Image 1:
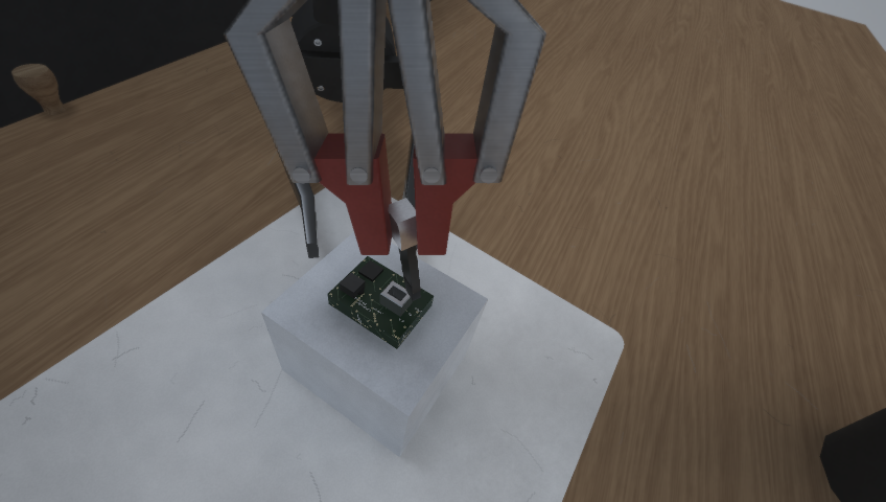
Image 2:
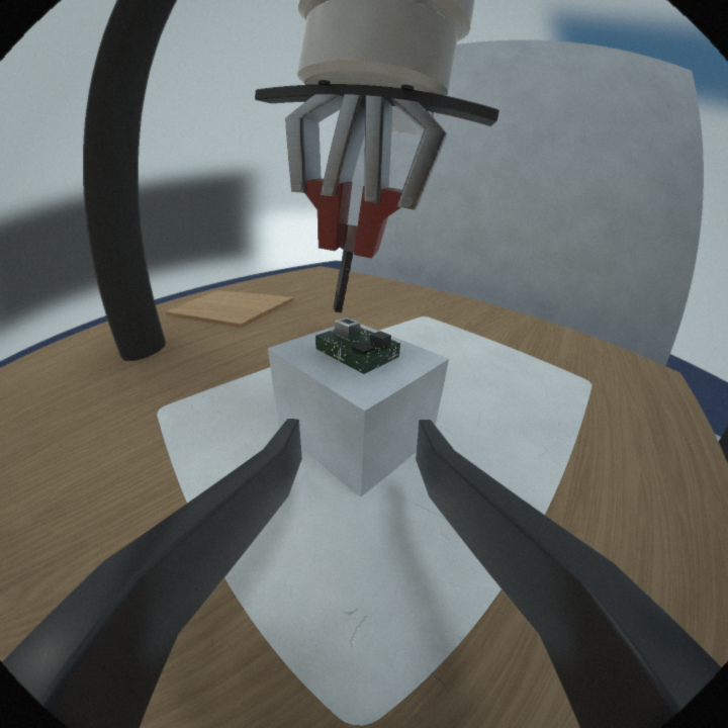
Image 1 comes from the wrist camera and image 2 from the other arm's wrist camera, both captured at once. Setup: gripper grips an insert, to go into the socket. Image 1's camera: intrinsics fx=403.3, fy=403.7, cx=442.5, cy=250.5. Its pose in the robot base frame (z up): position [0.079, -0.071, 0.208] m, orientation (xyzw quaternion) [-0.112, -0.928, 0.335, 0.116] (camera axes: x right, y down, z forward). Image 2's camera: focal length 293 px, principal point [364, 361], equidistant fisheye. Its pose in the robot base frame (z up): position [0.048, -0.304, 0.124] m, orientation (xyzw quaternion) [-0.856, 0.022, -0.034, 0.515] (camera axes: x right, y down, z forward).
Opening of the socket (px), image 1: [396, 293]
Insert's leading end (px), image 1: [413, 294]
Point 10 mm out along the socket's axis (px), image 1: [398, 278]
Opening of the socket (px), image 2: [347, 321]
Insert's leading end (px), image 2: [337, 310]
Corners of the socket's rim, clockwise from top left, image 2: [340, 320], [346, 318], [355, 322], [348, 324]
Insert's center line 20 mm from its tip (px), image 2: [343, 274]
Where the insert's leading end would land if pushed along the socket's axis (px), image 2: [337, 318]
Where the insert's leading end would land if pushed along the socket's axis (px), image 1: [412, 300]

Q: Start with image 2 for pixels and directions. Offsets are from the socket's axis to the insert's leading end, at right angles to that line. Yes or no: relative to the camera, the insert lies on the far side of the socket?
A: Yes

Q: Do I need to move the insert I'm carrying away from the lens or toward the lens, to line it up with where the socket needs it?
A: I need to move it toward the lens.

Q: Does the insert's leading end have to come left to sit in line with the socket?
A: No

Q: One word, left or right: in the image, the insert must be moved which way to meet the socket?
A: right

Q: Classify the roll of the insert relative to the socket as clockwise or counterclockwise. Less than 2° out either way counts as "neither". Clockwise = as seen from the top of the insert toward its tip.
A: Clockwise

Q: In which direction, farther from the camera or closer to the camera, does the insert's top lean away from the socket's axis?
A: Closer

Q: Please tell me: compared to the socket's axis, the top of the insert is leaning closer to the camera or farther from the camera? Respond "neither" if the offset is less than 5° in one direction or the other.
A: neither

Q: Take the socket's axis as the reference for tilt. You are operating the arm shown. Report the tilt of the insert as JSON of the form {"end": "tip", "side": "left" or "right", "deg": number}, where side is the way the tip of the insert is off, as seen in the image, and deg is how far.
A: {"end": "tip", "side": "left", "deg": 9.2}

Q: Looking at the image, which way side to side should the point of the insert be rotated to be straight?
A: Right

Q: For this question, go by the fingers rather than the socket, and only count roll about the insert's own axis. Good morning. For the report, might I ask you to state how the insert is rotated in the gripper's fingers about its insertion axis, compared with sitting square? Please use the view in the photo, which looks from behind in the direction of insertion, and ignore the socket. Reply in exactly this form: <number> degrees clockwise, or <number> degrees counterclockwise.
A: 29.7 degrees counterclockwise

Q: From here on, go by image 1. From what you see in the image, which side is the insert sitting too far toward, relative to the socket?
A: The right
